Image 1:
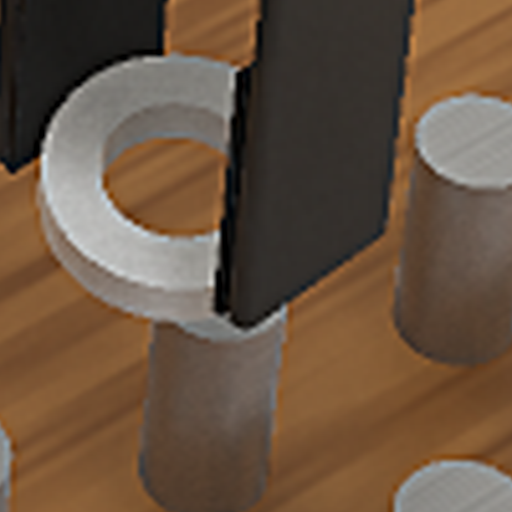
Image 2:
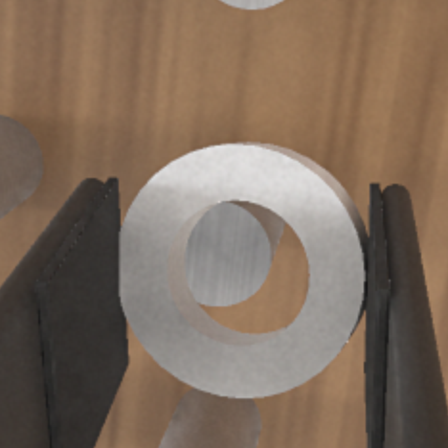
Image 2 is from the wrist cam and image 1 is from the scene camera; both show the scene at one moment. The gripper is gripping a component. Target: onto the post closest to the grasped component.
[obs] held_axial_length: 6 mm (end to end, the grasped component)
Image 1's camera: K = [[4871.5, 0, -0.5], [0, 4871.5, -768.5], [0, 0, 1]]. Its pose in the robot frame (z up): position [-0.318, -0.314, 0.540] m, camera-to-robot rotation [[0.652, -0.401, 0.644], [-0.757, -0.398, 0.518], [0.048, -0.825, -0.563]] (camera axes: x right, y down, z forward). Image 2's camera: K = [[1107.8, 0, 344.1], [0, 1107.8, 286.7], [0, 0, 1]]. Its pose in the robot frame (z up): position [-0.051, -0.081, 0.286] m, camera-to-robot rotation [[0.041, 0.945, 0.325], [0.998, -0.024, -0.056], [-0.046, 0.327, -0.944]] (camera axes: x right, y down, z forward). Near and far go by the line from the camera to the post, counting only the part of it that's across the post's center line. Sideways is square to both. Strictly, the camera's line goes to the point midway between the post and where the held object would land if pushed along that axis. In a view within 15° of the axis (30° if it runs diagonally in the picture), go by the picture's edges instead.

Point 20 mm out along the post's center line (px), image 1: (235, 157)

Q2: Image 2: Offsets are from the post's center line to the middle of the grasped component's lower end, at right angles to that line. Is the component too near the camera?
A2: Yes
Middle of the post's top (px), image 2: (215, 254)
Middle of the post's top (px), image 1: (221, 290)

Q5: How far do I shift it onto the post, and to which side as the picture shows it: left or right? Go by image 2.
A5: 5 mm to the left

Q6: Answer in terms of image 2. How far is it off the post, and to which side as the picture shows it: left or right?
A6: 5 mm to the right
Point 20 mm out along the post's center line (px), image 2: (187, 307)
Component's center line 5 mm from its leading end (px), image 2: (240, 271)
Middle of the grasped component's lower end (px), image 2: (251, 265)
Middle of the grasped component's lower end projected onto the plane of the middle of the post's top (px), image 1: (168, 270)
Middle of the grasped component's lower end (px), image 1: (175, 203)
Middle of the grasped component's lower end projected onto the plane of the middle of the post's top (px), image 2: (261, 240)
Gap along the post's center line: 10 mm

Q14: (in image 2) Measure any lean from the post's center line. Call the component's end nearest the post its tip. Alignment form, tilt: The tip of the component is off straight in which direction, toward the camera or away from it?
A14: The tip is off straight by 5° away from the camera.
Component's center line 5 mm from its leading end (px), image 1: (177, 177)

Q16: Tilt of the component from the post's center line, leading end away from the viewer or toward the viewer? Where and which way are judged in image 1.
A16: Away

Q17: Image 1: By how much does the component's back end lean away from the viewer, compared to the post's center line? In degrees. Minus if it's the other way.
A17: -12
